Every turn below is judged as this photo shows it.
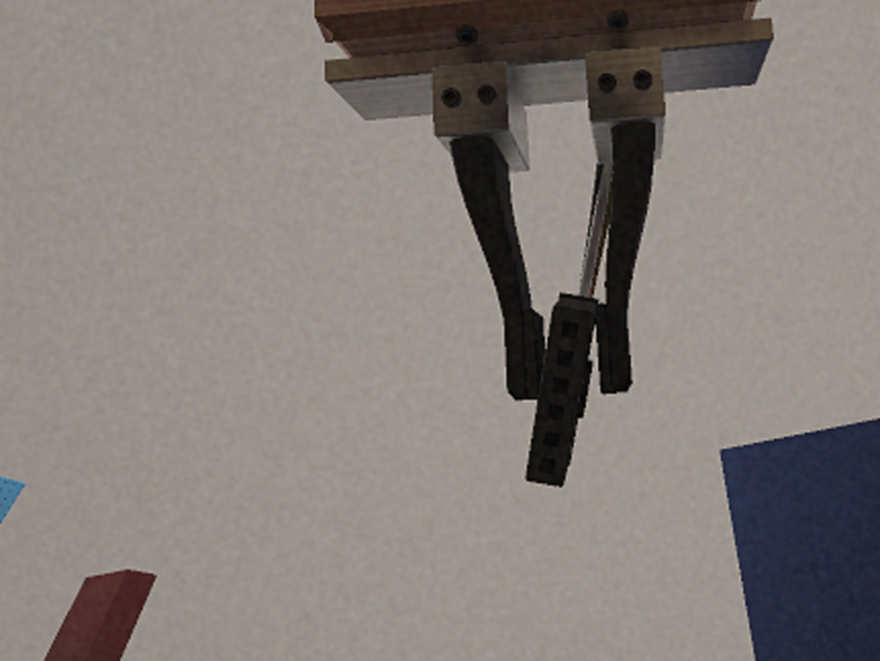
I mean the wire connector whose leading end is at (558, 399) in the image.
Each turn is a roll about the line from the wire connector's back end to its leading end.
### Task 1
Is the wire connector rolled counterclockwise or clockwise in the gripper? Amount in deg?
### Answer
clockwise, 15°
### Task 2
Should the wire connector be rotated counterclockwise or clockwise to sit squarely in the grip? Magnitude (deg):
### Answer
counterclockwise, 15°
